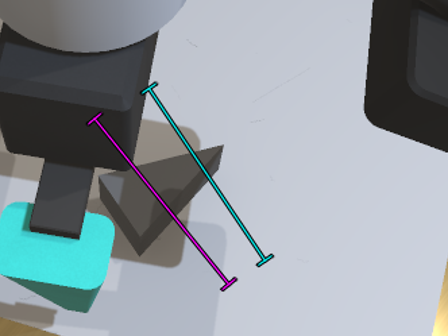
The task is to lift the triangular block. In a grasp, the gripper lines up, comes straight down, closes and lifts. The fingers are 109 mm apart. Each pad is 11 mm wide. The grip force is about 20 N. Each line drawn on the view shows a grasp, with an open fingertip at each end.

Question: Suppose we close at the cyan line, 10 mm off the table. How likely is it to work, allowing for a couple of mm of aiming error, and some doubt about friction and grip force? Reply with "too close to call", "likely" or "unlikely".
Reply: likely
